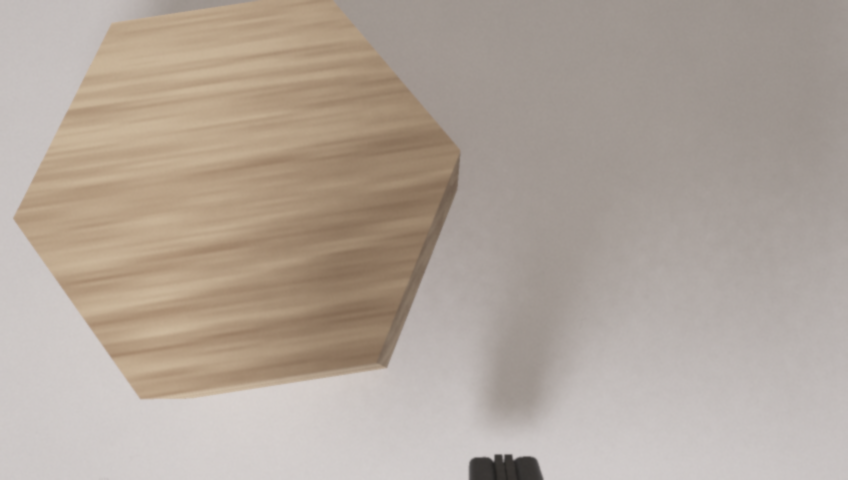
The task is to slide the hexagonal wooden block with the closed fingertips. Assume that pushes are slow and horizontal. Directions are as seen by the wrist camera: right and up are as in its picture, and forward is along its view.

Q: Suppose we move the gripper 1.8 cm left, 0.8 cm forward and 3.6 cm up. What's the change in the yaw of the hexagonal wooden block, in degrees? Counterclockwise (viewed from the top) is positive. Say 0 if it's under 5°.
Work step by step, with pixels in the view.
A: The push goes from (502, 475) to (392, 256).
In the view, it goes mostly up.
The center of mass is at (255, 202).
The push's line passes right of the center of mass.
Pushing up, right of the center of mass, turns it counterclockwise.
Answer: 8
